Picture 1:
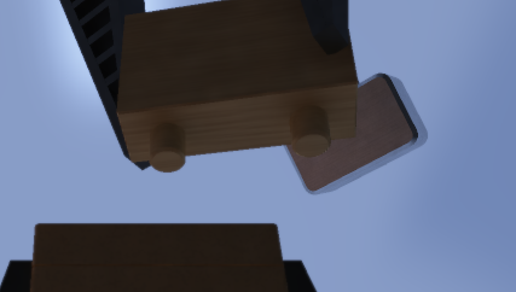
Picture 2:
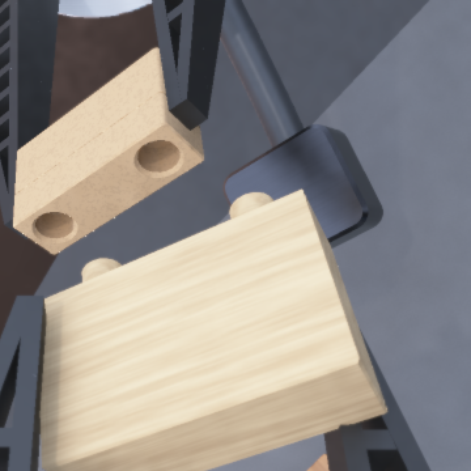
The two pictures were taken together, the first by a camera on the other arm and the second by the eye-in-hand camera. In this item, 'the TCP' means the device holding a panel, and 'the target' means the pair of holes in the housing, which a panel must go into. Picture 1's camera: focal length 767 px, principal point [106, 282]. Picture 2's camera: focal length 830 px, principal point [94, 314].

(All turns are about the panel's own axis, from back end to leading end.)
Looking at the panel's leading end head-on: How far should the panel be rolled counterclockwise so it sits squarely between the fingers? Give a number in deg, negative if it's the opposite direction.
28
